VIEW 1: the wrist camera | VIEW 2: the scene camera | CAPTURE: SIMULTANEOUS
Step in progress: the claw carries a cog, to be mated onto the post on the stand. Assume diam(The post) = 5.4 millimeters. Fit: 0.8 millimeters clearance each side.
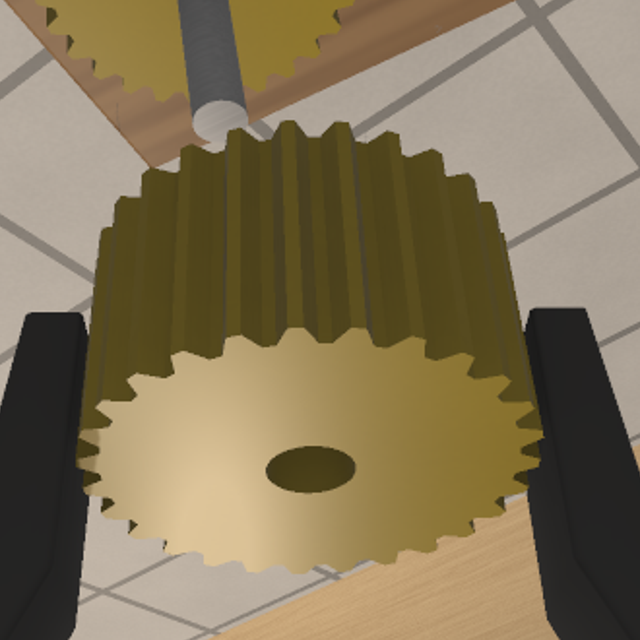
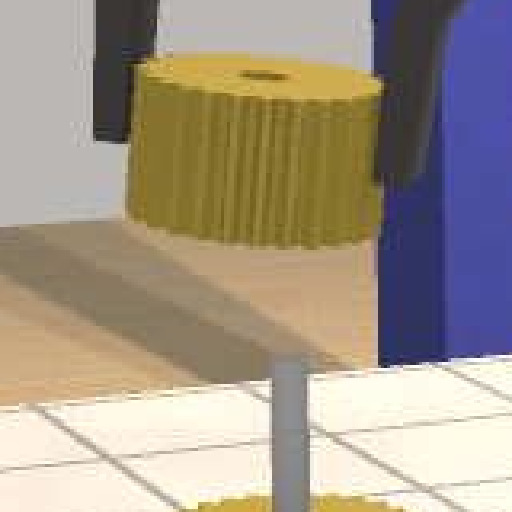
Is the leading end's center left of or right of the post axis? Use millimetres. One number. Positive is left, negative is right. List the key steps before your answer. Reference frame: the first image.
Leading end at [302, 274], post at [220, 121]
Gap along the axis ≈ 18.6 mm
Pushed straight on, it lands at [275, 130]
Its miss has a component of 52.9 px right
Scale that way ≈ 10.29 px/mm
Offset = 52.9 / 10.29 = 5.1 mm
So: -5.1

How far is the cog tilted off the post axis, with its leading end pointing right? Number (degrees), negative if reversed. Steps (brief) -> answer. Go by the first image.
Leading end at [302, 274]
20 mm back along its center line: [310, 469]
If it were straight, that would be at [338, 469]
The difference has a component of 27.3 px left
At about 12.9 px/mm, that's 27.3 / 12.9 = 2.1 mm
Its rear end leans asin(2.1 / 20) = 6° that way, so its leading end points right
So: 6

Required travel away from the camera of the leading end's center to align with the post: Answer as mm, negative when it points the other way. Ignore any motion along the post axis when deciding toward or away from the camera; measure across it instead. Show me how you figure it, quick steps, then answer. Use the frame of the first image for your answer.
The first image: leading end at [302, 274], post at [220, 121]
The second image: leading end at [252, 218], post at [288, 357]
Let g be the gap along the axis, d the offset away from the first image's camera, and s the offset to the right in the first image
s ≈ 5.1 mm
In the first image it looks 14.0 mm out along the axis: 0.67 g + 0.74 d - 0.03 s = 14.0
In the second image it looks 18.9 mm out along the axis: 0.98 g + 0.21 d + 0.04 s = 18.9
Solving: g = 18.6 mm, d = 2.3 mm
So: -2.3

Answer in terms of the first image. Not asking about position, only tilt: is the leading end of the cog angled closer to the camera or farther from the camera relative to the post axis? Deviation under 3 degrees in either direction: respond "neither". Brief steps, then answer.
If it were straight, the cog would be seen about 50° from end-on
It's seen about 49° from end-on
Its rear end leans 50 - 49 = 1° closer to the camera, so its leading end points farther from the camera
So: neither
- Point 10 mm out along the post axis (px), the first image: [231, 196]
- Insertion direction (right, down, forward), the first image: [-0.15, -0.78, 0.60]
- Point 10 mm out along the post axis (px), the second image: [287, 284]
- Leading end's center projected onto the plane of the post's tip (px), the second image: [254, 353]

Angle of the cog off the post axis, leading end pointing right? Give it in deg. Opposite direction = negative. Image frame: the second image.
-6

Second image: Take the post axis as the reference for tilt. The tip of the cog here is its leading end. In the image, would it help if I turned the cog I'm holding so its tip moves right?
Yes
